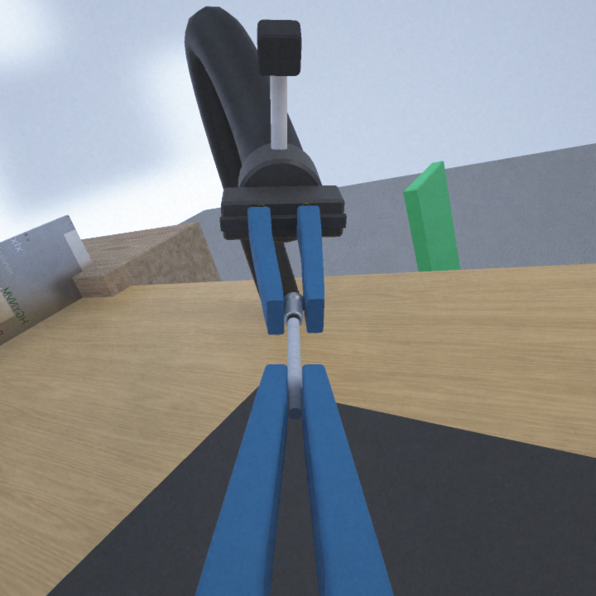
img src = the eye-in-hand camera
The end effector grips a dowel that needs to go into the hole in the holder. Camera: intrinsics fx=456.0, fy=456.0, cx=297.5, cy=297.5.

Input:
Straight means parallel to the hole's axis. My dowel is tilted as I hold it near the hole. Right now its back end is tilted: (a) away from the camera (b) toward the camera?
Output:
a

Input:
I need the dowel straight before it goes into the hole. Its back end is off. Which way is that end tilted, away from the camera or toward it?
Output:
Away from the camera.

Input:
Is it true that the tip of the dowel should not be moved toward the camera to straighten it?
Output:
Yes

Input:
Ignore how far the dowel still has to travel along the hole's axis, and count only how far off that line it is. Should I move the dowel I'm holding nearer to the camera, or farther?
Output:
I should move it farther.

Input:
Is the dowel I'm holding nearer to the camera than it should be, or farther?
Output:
It's nearer than it should be.
